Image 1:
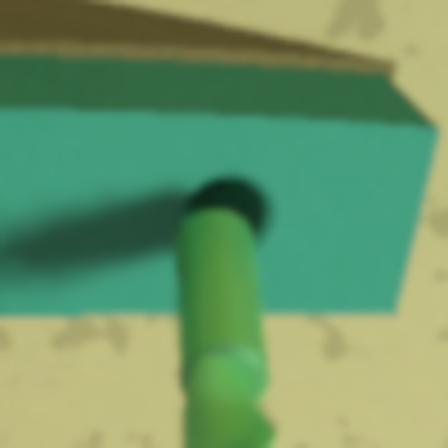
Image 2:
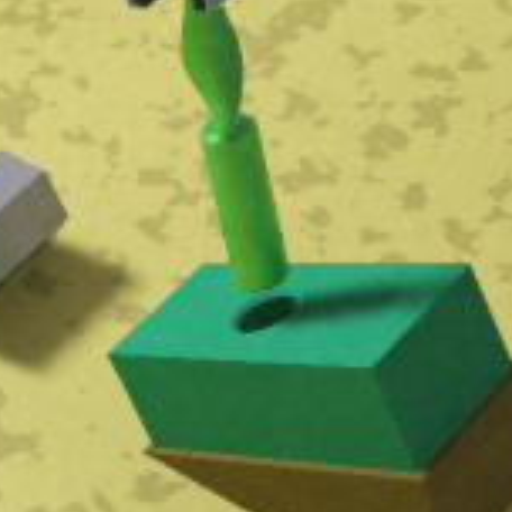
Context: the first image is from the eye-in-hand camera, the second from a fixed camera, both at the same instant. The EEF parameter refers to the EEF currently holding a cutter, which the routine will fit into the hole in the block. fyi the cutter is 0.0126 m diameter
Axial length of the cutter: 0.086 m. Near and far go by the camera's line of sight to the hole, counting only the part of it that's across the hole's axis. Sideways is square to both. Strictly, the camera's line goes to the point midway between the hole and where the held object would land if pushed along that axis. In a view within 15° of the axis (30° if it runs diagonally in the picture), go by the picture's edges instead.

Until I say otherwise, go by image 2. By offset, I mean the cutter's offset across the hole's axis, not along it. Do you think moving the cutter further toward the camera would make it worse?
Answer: Yes

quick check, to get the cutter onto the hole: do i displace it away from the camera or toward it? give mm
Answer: away from the camera, 3.9 mm

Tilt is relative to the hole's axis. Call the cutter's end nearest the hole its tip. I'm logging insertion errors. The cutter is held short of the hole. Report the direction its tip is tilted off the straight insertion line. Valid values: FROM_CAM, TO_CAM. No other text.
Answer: FROM_CAM

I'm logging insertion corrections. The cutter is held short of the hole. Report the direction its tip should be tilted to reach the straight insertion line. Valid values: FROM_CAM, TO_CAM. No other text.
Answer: TO_CAM

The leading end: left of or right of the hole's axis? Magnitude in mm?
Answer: Right, 2.3 mm

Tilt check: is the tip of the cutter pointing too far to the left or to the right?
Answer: left

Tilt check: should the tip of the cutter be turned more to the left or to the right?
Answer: right
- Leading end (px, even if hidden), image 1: (213, 240)
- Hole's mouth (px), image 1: (225, 219)
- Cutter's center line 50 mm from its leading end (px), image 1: (229, 438)
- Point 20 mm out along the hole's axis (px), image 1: (258, 277)
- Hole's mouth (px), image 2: (266, 310)
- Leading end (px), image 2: (263, 279)
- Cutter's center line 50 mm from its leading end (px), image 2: (216, 76)
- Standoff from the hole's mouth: 9.0 mm
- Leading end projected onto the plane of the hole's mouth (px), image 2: (278, 312)
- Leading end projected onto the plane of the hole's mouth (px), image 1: (200, 215)
